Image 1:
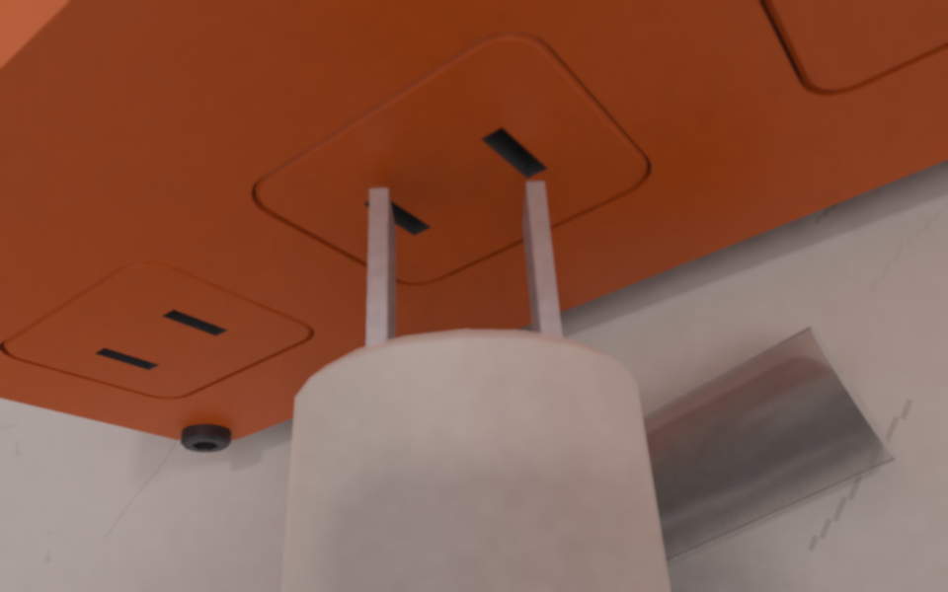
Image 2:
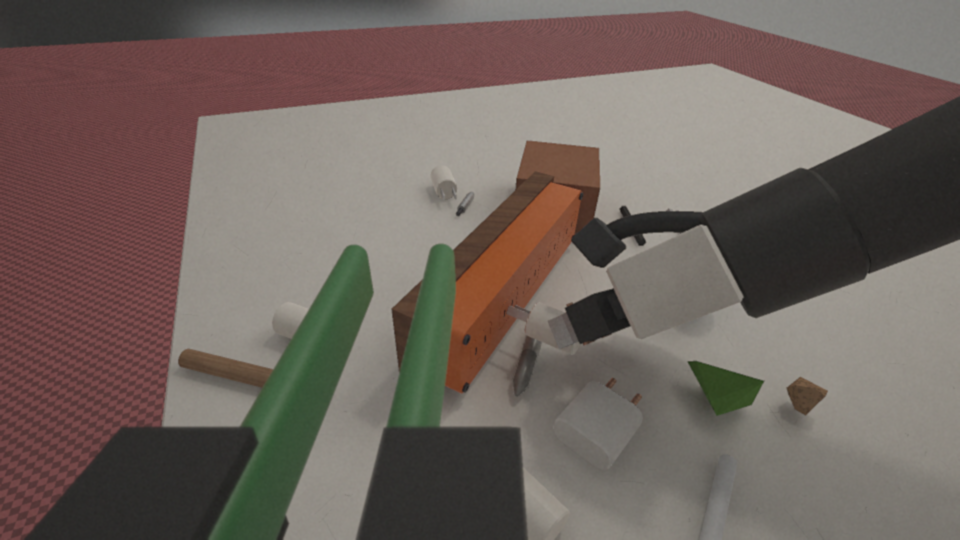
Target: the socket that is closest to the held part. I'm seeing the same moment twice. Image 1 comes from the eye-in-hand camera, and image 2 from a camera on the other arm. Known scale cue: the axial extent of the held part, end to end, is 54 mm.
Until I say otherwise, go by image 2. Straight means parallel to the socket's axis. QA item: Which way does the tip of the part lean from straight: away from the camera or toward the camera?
The tip leans 2° away from the camera.

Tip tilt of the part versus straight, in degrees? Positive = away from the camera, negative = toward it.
+2°

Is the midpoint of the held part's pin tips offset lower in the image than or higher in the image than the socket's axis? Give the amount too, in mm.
lower, 0.1 mm

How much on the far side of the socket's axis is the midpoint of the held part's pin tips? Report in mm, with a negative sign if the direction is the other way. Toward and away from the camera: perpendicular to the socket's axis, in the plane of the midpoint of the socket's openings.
0.2

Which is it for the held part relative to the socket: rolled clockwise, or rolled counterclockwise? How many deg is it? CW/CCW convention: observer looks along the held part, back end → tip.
clockwise, 36°

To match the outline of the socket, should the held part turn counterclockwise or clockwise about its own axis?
counterclockwise
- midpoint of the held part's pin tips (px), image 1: [458, 203]
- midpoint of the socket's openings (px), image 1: [454, 186]
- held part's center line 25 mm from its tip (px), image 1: [471, 500]
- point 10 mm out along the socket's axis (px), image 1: [463, 286]
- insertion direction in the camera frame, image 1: [-0.09, -0.87, 0.49]
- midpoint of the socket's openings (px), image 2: [508, 308]
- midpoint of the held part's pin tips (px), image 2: [510, 309]
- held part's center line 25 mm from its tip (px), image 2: [541, 322]
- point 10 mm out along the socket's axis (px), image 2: [520, 313]
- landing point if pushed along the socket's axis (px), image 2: [508, 308]
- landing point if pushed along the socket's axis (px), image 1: [456, 187]

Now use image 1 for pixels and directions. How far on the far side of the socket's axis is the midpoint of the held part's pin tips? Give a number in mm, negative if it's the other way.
0.1
